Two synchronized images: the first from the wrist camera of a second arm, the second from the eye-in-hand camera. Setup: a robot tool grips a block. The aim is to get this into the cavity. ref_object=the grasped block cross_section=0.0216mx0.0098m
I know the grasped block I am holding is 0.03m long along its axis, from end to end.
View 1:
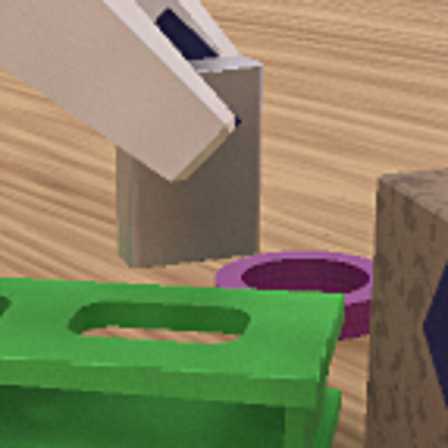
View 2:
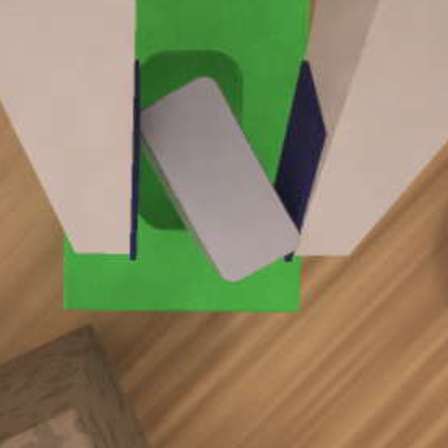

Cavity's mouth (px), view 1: (158, 321)
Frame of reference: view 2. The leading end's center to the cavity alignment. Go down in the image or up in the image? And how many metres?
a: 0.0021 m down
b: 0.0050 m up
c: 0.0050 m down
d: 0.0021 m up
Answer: b
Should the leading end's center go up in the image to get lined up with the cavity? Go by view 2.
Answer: Yes
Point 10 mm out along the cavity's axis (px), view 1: (157, 263)
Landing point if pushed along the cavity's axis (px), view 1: (187, 323)
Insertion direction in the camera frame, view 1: [0.07, 0.92, 0.38]
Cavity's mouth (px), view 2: (188, 141)
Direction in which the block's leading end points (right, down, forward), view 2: [0.01, -0.09, 1.00]
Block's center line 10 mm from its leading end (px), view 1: (187, 193)
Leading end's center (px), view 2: (193, 173)
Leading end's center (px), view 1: (187, 253)
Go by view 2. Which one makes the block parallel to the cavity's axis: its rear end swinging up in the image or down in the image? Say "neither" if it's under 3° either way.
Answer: neither
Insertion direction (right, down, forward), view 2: [0.01, -0.09, 1.00]
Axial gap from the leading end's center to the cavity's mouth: 0.0120 m
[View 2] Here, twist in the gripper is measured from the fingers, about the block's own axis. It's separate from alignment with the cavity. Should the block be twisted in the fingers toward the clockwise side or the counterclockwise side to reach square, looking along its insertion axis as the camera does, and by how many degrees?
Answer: the clockwise side, 30 degrees
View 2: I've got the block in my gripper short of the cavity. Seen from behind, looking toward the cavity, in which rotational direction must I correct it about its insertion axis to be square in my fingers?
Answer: Clockwise
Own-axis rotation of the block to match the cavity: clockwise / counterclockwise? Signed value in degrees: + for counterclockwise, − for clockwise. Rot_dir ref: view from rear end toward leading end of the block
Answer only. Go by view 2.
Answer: -30
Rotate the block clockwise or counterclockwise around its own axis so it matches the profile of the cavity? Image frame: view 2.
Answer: Clockwise
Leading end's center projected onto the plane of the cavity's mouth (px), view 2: (186, 172)
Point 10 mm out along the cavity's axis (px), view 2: (193, 140)
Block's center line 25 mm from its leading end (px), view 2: (213, 179)
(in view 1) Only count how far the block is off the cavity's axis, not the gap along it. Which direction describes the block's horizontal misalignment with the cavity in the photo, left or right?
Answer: Right
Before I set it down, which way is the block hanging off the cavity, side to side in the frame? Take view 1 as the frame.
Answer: Right
